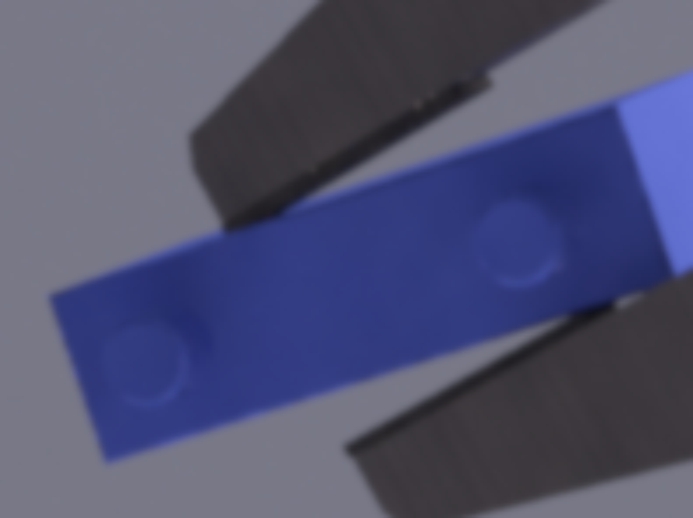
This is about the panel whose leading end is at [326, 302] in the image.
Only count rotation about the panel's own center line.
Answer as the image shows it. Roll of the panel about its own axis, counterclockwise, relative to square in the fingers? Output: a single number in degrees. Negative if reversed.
-11
